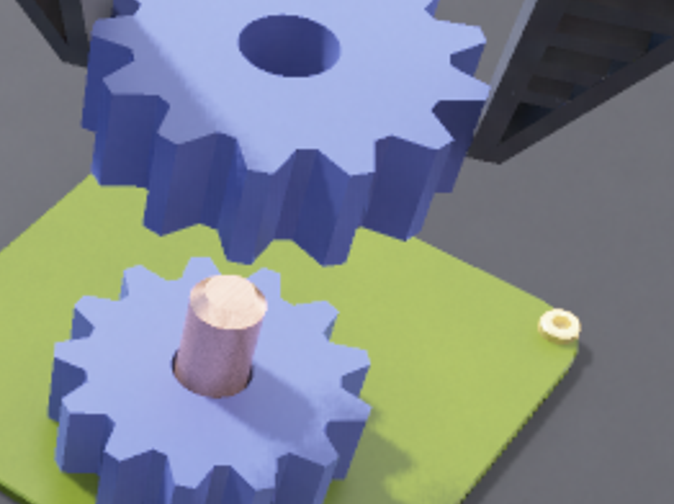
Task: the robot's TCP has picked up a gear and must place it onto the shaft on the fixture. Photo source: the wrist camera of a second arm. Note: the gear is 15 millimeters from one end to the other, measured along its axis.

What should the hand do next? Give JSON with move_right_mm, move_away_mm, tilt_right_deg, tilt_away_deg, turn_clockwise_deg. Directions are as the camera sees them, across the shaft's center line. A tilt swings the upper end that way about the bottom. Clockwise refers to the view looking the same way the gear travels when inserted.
{"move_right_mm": 0.0, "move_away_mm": -0.2, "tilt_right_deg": 0, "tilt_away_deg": 0, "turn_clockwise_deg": 0}
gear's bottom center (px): [267, 138]
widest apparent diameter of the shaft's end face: 51 px
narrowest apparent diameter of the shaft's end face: 35 px
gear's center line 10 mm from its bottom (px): [281, 76]
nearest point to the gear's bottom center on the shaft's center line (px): [266, 139]
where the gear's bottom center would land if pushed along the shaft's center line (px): [230, 291]
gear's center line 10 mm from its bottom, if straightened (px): [281, 76]
